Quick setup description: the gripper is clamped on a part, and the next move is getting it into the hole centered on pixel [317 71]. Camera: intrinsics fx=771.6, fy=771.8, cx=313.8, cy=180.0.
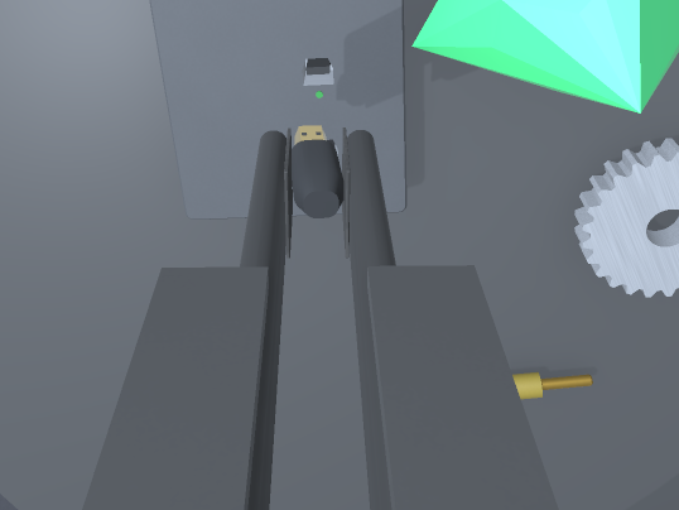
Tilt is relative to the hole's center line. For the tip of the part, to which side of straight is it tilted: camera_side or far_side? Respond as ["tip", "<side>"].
["tip", "far_side"]
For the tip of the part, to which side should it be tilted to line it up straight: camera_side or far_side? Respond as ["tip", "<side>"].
["tip", "camera_side"]
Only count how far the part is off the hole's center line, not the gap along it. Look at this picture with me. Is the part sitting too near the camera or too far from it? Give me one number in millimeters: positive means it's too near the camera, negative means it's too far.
-9.7 mm
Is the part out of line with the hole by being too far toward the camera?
No
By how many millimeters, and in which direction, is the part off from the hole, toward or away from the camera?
9.7 mm away from the camera
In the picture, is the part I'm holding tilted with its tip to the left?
Yes
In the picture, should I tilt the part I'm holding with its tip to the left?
No
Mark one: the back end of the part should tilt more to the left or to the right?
left
